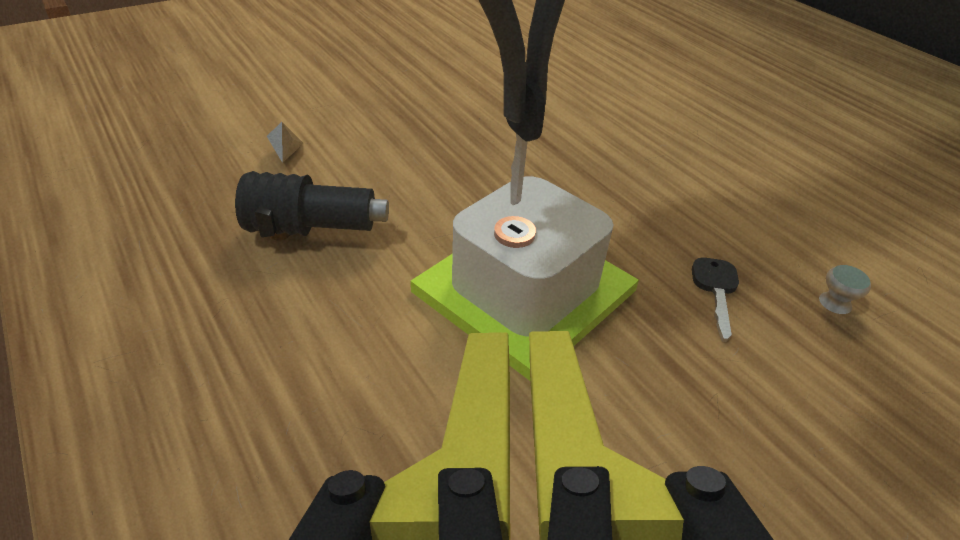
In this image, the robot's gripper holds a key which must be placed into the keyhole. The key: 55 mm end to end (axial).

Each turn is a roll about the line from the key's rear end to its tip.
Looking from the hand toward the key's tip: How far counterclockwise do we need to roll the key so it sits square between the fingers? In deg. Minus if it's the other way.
18
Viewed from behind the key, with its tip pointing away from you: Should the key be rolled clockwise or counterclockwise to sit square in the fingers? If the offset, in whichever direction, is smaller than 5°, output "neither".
Counterclockwise
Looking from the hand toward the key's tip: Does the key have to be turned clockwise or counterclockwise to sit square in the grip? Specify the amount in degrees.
18° counterclockwise
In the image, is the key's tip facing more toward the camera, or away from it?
Away
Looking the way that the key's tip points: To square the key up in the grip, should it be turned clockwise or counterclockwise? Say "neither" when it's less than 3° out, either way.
Counterclockwise
